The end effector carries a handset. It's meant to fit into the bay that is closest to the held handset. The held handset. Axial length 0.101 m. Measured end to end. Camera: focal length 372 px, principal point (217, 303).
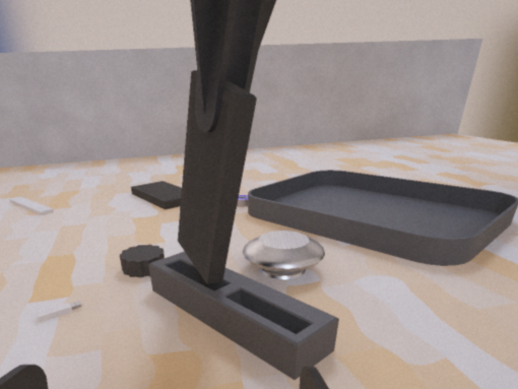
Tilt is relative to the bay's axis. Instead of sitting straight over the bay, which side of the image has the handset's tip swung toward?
Left
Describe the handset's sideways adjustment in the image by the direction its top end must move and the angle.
Left, 9°
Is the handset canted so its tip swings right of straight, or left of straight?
Left
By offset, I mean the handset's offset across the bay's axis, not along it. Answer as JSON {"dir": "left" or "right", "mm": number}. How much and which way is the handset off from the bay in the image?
{"dir": "right", "mm": 2.4}
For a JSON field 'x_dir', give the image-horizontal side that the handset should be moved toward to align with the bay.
left
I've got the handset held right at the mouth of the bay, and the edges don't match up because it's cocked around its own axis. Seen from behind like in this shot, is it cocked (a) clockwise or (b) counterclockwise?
a
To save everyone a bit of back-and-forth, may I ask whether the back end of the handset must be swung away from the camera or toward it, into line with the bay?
Away
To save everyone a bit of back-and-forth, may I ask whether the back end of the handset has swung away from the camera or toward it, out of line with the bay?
Toward
